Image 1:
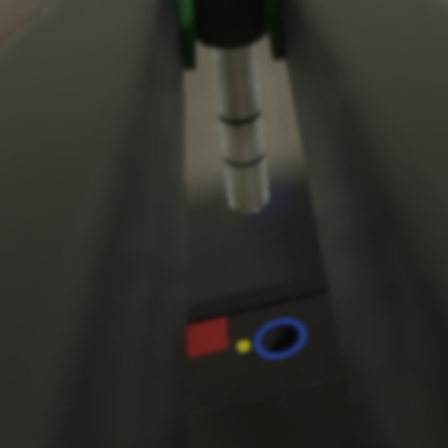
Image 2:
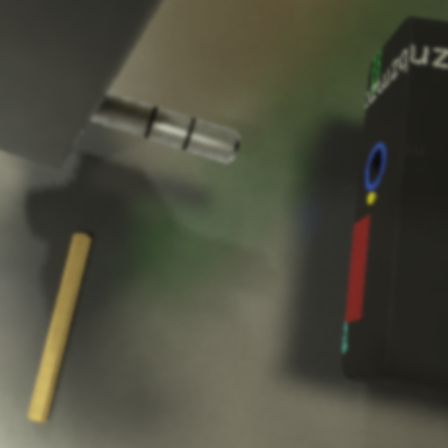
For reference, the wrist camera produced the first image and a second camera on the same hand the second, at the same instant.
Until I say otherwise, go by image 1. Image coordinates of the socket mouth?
(280, 338)
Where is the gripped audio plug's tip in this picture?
(249, 204)
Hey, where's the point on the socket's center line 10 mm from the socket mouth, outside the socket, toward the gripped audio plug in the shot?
(268, 289)
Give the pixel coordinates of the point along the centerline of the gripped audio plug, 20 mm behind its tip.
(237, 94)
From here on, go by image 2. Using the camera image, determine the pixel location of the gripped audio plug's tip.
(236, 148)
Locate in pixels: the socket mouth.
(375, 166)
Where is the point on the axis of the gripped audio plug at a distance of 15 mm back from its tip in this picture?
(161, 125)
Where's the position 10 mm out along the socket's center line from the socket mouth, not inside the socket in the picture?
(319, 156)
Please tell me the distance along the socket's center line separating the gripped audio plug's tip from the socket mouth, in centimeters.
2.44
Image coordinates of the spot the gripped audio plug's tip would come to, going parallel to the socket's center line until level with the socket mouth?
(368, 171)
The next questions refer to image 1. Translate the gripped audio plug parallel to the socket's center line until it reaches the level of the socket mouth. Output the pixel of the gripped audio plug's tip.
(279, 324)
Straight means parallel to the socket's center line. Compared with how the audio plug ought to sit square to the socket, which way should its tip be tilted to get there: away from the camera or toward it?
Toward it
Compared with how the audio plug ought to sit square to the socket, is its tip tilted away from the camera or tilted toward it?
Away from the camera
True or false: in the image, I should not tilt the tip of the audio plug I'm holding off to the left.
True
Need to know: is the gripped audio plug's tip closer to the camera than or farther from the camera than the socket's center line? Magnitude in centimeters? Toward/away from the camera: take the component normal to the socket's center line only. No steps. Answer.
0.32 cm farther
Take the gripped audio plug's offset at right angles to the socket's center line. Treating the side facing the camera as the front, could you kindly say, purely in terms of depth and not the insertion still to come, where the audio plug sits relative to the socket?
Behind it
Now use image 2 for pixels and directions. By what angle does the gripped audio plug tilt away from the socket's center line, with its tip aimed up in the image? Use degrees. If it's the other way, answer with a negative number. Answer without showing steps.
-7.3
